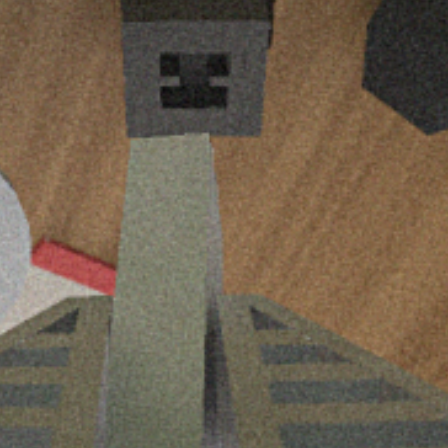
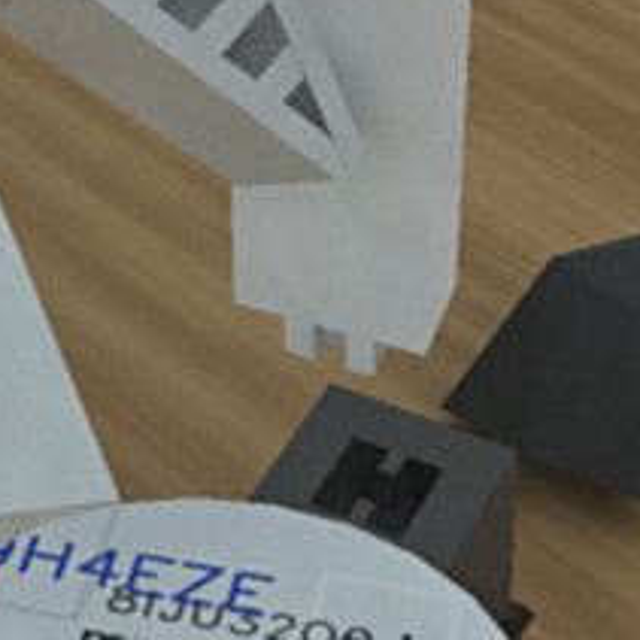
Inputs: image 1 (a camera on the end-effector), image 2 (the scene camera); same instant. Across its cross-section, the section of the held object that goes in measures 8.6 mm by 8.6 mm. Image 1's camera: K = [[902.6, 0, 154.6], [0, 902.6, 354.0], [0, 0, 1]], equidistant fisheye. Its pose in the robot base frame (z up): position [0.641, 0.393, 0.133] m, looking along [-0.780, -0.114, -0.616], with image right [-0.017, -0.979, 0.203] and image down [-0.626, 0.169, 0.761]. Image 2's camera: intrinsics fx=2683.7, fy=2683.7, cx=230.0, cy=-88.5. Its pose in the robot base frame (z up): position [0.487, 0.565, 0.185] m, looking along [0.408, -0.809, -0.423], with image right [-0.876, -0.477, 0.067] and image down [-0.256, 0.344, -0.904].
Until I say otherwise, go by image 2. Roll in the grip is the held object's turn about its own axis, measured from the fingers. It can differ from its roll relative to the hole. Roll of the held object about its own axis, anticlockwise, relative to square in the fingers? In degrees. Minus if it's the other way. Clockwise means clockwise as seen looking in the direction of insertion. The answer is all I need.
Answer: 7.5
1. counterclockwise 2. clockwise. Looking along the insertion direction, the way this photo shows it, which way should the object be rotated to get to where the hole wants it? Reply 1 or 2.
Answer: 2
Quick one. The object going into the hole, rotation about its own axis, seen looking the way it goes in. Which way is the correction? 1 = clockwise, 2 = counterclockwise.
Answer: 1
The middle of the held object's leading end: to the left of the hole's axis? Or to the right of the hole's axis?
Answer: left
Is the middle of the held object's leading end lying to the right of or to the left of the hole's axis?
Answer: left
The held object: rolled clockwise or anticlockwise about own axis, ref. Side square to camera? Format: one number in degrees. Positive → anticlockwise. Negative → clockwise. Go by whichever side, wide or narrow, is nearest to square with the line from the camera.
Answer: -18.7
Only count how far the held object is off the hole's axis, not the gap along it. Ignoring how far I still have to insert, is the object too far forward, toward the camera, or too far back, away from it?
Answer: It's too far forward.
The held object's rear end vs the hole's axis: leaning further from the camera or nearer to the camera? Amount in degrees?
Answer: nearer, 3.9°
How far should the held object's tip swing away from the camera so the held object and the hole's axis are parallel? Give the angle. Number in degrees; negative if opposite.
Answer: -3.9
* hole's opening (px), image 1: (194, 81)
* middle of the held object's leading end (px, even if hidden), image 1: (180, 161)
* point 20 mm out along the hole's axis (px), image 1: (200, 166)
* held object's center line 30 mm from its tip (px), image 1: (171, 351)
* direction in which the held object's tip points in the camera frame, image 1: [0.05, -0.81, 0.59]
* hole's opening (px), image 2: (376, 485)
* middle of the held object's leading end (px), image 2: (344, 335)
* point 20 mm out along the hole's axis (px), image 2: (377, 336)
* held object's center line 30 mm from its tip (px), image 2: (348, 97)
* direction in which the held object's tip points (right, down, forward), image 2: [0.02, 0.77, 0.63]
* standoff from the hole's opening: 21 mm
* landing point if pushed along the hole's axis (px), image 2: (346, 495)
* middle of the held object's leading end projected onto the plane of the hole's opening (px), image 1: (177, 70)
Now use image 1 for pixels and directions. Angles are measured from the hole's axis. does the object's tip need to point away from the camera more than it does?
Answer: yes
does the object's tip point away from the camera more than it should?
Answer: no
